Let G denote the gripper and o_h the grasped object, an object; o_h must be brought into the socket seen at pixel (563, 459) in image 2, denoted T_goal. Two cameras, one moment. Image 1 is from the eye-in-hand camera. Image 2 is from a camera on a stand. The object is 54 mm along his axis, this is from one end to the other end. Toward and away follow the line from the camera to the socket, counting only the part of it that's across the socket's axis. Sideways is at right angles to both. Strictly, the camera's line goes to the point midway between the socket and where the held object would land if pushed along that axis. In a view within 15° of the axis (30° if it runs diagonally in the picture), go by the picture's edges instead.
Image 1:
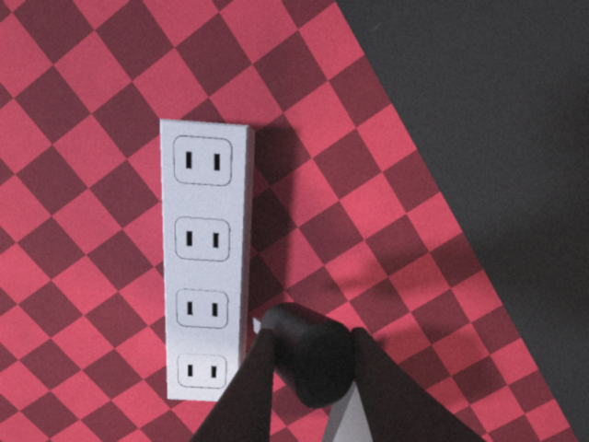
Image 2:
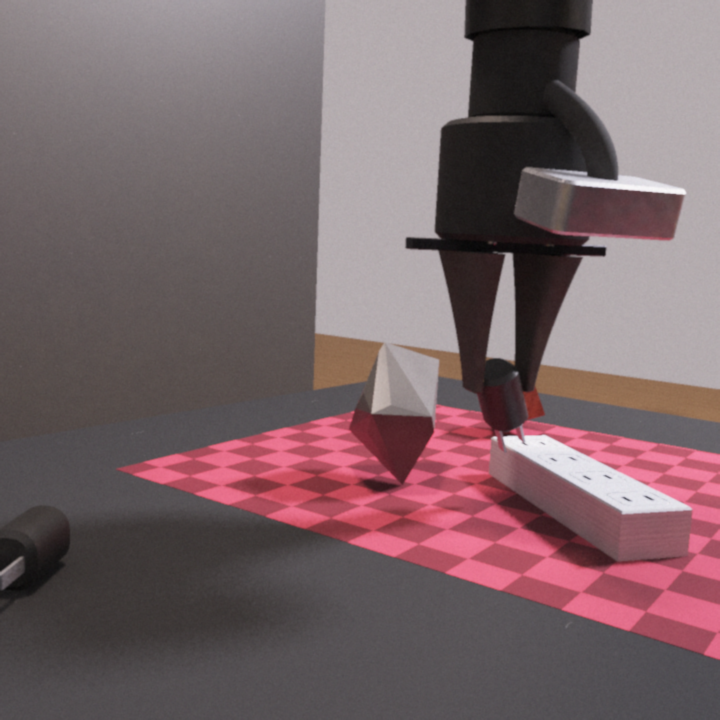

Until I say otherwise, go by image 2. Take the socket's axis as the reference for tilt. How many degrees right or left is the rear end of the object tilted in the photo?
12.7° left.
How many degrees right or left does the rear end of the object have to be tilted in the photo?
12.7° right.
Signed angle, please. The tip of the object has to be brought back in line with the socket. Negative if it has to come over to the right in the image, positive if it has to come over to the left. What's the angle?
12.7°
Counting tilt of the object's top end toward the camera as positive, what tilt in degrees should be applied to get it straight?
-26.1°
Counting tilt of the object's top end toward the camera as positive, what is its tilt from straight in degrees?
26.1°
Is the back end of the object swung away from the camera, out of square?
No
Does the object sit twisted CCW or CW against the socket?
It sits twisted 4.6° CCW.
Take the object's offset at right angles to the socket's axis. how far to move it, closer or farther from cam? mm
farther, 17.7 mm
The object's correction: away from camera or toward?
Away from the camera.
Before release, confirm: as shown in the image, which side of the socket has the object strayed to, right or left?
Left
